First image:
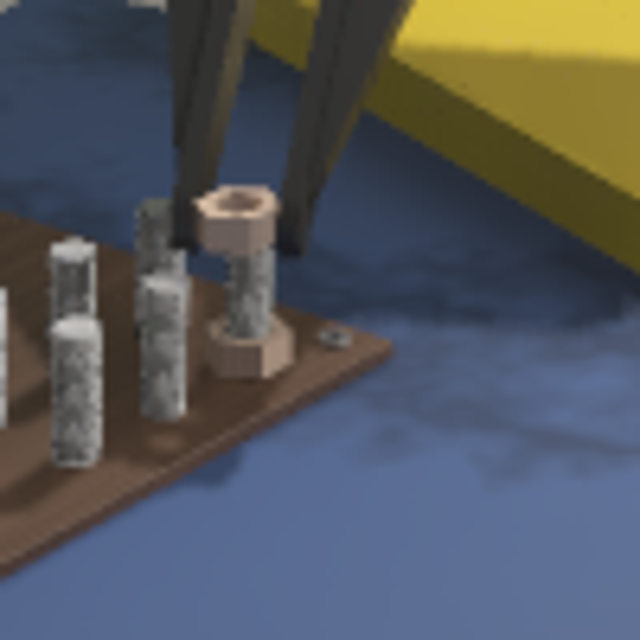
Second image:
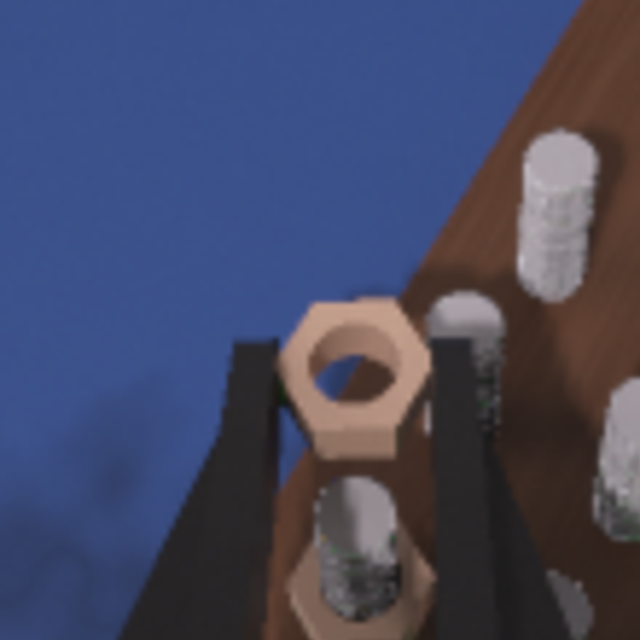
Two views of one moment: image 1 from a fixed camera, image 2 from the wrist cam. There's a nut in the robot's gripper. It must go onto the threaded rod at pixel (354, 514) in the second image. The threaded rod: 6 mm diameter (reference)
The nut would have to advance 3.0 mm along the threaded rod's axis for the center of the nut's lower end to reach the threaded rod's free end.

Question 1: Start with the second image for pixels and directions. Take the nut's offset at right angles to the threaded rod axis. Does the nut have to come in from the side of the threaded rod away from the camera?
Yes

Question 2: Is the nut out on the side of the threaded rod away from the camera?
Yes

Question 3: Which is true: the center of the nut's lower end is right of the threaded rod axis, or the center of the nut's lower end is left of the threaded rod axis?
Right
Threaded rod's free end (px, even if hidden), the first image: (249, 236)
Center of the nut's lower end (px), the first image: (237, 239)
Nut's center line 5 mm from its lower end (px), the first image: (237, 203)
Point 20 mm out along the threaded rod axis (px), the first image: (252, 94)
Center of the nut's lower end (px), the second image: (356, 395)
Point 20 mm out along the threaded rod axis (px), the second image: (340, 387)
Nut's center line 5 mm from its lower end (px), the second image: (354, 364)
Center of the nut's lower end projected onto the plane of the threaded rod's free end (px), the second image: (357, 413)
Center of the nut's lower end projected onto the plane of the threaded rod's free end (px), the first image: (237, 261)

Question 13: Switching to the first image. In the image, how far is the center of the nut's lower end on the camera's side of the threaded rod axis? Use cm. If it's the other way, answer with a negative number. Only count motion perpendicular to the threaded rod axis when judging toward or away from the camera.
0.74

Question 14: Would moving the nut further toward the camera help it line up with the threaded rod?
No
